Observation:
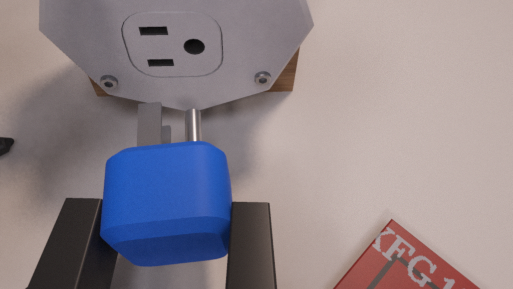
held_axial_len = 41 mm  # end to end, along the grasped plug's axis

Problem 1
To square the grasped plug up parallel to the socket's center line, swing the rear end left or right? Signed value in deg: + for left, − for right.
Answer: 3
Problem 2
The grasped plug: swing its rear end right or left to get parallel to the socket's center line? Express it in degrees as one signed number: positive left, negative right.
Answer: 3
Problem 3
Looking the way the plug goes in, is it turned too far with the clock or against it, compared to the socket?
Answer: Against it
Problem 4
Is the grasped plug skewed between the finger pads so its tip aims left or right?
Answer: Left
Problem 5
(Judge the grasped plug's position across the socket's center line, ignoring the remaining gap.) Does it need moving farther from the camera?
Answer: No.
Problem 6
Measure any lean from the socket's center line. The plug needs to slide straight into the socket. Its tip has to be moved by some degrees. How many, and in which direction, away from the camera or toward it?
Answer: 4 degrees, away from the camera.
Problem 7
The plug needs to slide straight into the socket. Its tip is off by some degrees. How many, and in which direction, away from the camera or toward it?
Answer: 4 degrees, toward the camera.
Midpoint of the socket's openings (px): (174, 47)
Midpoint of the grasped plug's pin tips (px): (172, 113)
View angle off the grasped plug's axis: 56°
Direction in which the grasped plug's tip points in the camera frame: [-0.11, -0.87, 0.48]
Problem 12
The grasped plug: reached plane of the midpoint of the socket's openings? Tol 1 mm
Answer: No
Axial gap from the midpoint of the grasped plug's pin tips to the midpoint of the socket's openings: 18 mm
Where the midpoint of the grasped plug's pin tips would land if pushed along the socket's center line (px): (175, 70)
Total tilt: 5°
